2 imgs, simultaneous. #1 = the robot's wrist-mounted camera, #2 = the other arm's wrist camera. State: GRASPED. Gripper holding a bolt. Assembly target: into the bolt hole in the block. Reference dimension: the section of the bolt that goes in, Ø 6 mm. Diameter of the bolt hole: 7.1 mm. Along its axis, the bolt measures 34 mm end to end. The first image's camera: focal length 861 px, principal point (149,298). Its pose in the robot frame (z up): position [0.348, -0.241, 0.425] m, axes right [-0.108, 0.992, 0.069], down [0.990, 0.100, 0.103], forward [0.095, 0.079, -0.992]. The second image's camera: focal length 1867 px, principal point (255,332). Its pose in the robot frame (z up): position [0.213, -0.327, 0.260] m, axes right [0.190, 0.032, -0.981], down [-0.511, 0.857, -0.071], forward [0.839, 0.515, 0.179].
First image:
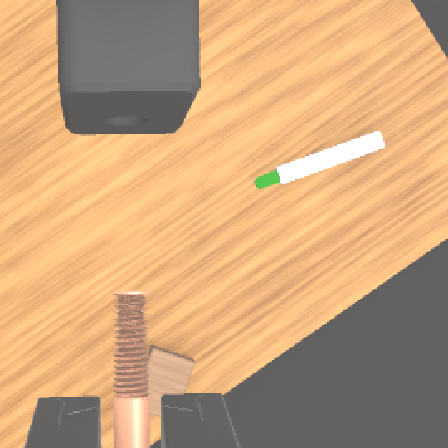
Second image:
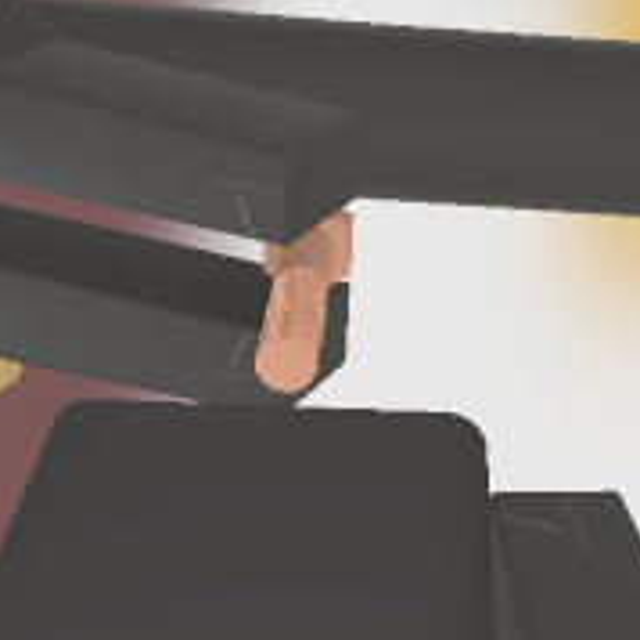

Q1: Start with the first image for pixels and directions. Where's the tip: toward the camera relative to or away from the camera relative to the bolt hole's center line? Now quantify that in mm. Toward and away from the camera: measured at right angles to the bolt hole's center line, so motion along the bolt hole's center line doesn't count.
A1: toward, 5.0 mm
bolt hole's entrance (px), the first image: (126,121)
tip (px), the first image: (130,291)
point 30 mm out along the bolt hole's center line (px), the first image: (130,302)
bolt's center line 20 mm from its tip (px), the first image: (132,416)
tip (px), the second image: (286,365)
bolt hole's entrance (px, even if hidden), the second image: (321,518)
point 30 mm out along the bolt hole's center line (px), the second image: (340,361)
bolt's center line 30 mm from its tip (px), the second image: (308,246)
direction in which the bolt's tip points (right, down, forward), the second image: [-0.09, 0.42, -0.90]
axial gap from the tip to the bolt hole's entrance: 28.3 mm
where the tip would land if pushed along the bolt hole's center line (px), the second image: (259,514)
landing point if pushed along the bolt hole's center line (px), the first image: (126,114)

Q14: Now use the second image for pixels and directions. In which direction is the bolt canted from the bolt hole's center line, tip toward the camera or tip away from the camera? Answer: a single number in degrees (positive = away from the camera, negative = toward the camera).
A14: 0.6
